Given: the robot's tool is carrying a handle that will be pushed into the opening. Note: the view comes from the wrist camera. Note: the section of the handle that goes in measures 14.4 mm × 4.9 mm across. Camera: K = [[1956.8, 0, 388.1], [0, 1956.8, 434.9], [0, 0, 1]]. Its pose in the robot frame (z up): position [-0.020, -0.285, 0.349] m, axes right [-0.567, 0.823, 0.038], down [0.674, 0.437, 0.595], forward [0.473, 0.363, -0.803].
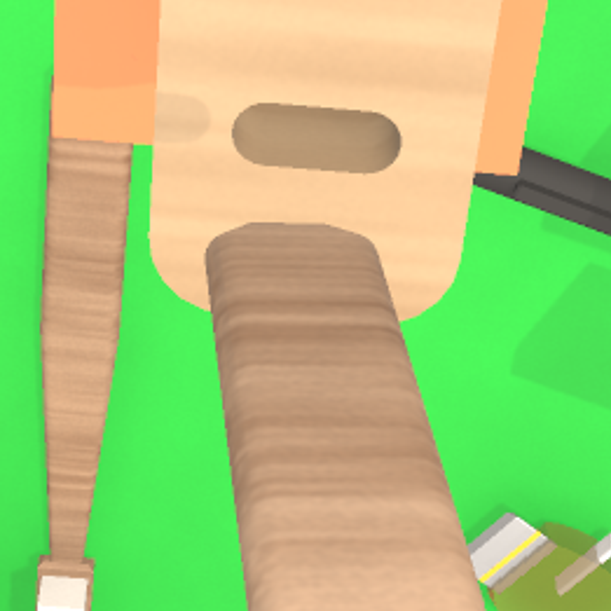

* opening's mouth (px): (316, 138)
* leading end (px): (287, 239)
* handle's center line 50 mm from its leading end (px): (358, 570)
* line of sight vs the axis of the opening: 28°
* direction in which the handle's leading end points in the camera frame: [-0.13, -0.50, 0.86]
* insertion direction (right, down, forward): [-0.04, -0.60, 0.80]
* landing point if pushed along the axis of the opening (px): (288, 107)

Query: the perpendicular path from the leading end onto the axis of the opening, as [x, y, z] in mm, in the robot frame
[1.3, 4.0, 0.0]

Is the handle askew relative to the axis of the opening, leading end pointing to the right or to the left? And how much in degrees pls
left, 5°

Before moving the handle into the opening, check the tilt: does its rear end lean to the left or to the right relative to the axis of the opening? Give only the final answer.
right

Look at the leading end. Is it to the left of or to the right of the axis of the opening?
left

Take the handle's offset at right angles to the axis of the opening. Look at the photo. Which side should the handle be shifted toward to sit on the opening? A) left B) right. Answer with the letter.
B

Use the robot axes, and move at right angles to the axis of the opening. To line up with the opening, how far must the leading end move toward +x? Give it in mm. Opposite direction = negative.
1

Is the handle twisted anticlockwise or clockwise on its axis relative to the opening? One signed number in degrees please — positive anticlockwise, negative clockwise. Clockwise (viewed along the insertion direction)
1

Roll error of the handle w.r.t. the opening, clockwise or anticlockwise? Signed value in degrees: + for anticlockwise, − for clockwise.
1

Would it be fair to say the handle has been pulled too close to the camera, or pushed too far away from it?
pulled

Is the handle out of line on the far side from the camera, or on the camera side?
On the camera side, 3 mm.

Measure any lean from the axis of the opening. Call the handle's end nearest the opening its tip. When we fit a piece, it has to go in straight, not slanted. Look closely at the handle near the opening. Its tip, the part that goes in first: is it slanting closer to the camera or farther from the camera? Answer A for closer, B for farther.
B

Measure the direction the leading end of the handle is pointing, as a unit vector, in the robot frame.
[0.14, -0.02, -0.99]

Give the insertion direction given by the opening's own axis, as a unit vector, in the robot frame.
[0.00, 0.00, -1.00]
